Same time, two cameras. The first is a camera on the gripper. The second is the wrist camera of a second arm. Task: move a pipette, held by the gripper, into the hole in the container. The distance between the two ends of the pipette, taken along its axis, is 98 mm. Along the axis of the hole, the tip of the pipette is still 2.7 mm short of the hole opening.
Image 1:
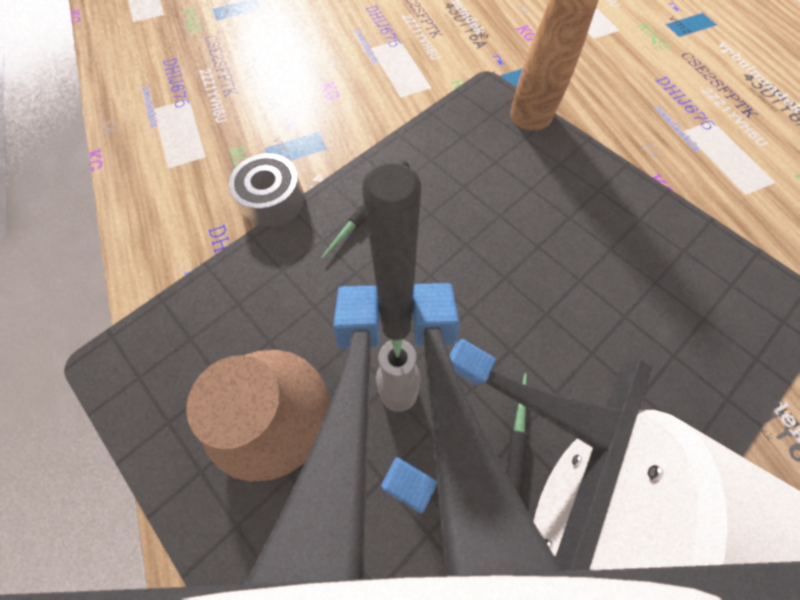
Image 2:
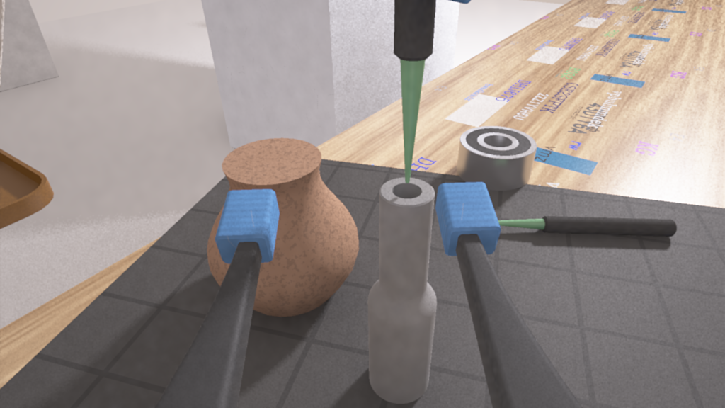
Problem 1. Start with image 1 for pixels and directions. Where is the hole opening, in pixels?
(397, 357)

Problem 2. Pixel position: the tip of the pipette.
(397, 355)

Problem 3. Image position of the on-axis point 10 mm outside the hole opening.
(397, 350)

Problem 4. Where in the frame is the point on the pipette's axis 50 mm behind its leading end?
(395, 306)

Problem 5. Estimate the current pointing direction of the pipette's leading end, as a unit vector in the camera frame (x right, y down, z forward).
[0.00, 0.39, 0.92]

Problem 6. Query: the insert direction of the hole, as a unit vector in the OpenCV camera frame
[0.00, 0.39, 0.92]

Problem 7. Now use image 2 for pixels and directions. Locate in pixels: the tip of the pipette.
(407, 182)

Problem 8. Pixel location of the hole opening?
(406, 190)

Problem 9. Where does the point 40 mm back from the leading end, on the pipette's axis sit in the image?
(414, 25)

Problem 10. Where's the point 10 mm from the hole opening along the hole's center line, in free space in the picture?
(408, 157)

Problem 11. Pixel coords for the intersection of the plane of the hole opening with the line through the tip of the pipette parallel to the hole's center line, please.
(406, 190)

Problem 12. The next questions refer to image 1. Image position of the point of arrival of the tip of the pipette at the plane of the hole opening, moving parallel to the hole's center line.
(397, 357)

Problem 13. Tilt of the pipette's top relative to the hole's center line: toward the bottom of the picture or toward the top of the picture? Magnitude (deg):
0 deg

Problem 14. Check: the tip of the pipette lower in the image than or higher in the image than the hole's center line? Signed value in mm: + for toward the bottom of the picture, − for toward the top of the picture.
0.0

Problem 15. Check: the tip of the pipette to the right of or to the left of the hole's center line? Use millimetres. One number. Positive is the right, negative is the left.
0.0

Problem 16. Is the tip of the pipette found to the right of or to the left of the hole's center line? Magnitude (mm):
0.0 mm
